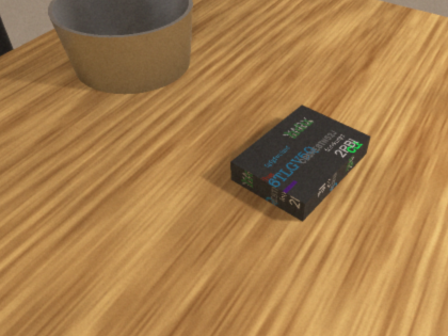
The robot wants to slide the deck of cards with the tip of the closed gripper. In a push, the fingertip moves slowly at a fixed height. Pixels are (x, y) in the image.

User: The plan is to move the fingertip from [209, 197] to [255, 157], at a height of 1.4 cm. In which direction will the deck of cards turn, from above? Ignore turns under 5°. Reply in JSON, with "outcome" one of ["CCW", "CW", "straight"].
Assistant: {"outcome": "CW"}
